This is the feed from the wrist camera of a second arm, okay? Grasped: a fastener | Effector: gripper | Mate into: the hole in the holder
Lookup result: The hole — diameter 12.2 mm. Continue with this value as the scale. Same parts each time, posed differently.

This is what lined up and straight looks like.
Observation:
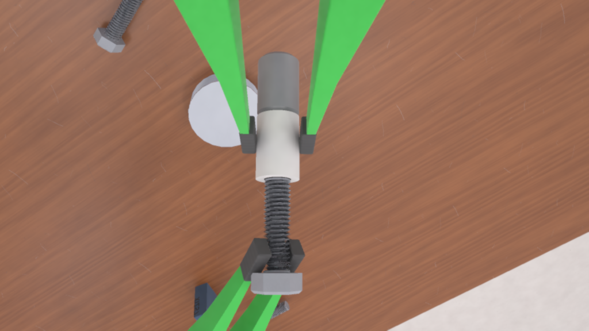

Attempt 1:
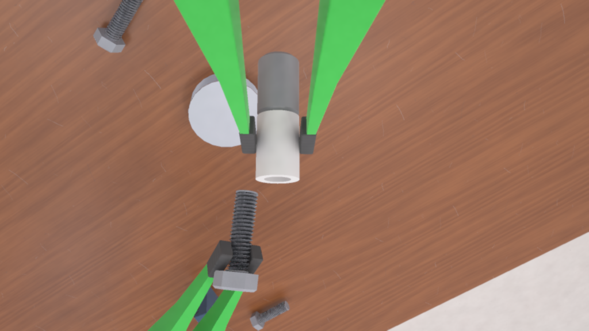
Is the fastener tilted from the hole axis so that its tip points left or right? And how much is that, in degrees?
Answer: right, 6°
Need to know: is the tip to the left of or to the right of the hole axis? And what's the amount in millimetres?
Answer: left, 14.4 mm
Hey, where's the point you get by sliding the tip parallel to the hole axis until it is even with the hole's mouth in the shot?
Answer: (247, 190)

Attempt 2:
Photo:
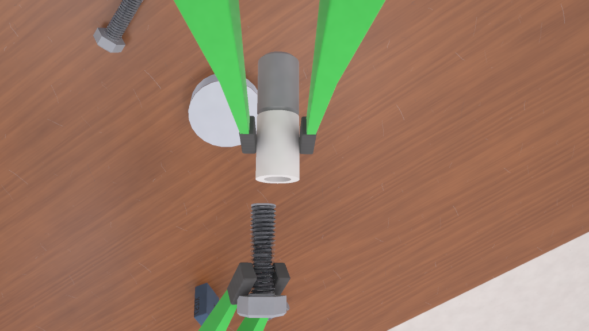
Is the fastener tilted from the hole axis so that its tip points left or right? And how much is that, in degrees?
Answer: 0°
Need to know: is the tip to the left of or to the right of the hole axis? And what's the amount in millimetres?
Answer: left, 6.3 mm
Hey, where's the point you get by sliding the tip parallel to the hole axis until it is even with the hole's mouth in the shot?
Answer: (263, 183)

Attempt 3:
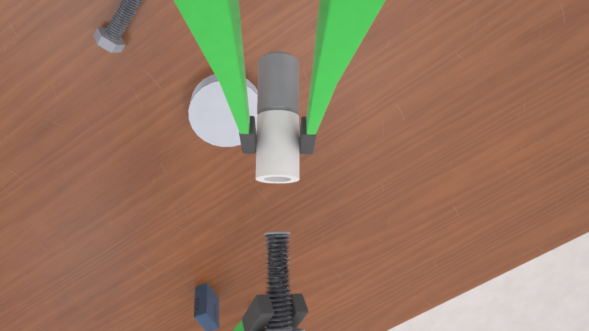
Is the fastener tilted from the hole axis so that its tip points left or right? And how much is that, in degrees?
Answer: left, 1°
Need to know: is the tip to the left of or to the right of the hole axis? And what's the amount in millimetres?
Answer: right, 0.2 mm
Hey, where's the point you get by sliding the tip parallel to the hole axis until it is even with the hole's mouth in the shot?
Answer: (277, 180)
